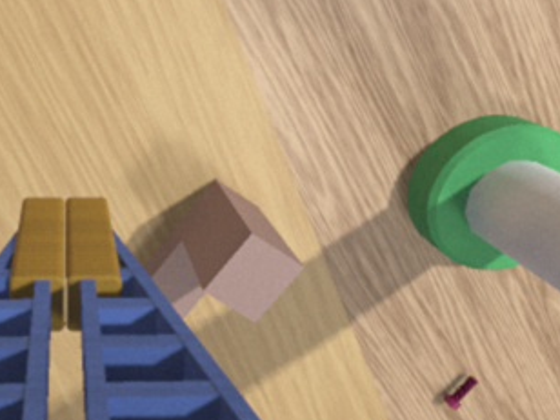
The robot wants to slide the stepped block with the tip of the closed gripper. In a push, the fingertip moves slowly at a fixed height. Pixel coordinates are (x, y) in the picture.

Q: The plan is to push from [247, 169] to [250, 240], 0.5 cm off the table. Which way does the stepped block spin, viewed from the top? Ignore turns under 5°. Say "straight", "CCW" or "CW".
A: CW
